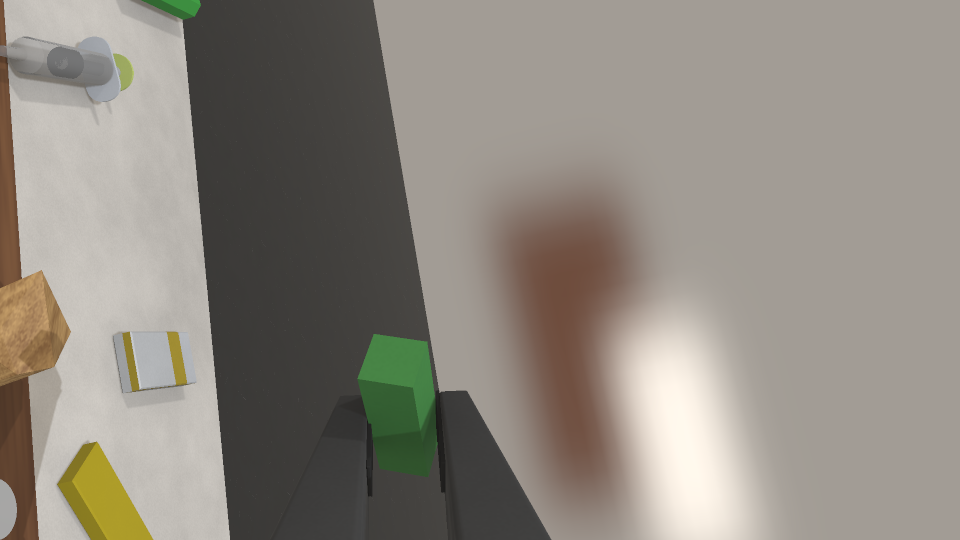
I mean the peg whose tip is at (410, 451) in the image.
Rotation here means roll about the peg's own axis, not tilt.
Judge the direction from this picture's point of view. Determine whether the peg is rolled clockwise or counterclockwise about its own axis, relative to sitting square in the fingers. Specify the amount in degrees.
17° clockwise
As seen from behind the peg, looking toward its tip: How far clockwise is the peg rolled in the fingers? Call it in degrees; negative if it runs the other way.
17
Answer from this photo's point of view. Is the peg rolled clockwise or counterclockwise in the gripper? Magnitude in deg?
17° clockwise
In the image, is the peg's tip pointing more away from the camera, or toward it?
away
